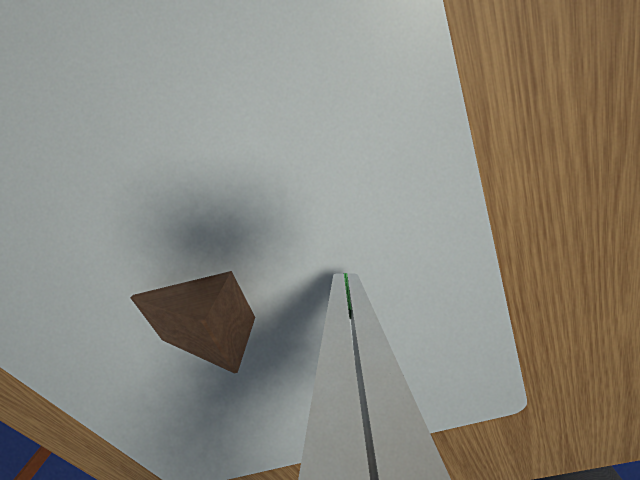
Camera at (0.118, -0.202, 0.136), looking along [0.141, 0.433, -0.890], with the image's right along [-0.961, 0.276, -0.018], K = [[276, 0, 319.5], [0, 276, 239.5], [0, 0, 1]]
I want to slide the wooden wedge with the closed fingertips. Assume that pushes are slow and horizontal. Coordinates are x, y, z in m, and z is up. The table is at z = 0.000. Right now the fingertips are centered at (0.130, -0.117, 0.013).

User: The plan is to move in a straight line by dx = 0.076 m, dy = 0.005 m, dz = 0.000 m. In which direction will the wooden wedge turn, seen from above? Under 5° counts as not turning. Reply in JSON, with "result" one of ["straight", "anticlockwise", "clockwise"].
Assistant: {"result": "straight"}

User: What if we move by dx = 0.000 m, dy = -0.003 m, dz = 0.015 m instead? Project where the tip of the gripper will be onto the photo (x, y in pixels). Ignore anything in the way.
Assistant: (345, 290)
